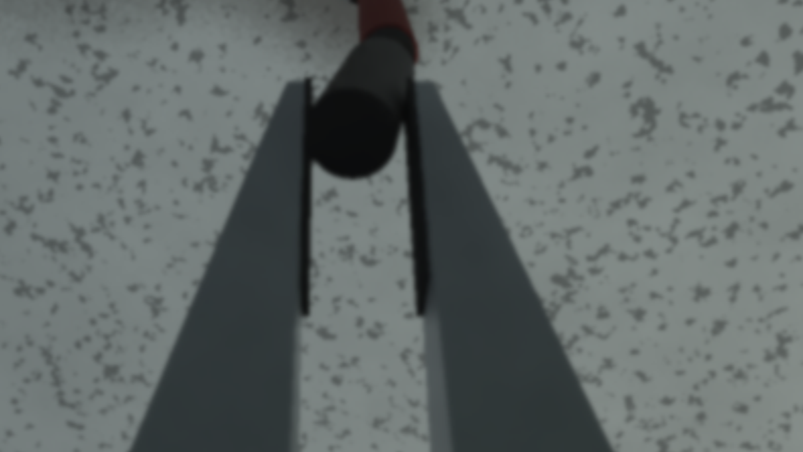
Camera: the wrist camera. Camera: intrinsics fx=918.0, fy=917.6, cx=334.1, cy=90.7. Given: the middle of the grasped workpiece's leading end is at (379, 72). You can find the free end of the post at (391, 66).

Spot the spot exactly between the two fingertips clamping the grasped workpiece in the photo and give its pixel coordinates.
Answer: (359, 98)
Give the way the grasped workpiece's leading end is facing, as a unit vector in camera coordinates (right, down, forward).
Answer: [0.14, -0.22, 0.97]
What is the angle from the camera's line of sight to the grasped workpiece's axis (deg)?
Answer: 13°
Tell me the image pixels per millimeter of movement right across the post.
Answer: 4.9
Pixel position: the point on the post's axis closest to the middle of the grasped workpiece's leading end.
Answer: (392, 73)
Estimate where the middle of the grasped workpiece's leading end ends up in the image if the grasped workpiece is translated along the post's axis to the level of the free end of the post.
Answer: (378, 65)
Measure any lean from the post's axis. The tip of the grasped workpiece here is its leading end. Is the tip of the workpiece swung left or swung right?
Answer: It's swung right.
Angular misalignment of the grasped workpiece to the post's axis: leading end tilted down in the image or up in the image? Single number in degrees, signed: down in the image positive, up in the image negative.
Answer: 1
